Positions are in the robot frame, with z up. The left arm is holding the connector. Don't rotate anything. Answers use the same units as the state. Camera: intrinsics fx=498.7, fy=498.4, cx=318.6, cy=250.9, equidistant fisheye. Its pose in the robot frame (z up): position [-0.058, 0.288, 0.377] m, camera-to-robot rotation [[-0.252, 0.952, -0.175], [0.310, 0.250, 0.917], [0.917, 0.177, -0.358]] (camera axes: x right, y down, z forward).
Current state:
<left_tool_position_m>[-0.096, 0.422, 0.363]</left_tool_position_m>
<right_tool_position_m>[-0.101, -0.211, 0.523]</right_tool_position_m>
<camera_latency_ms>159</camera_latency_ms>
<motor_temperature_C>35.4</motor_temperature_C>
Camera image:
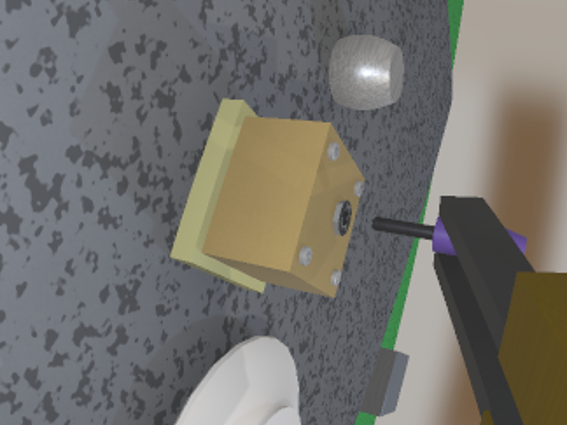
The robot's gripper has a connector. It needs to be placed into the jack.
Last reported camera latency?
159 ms
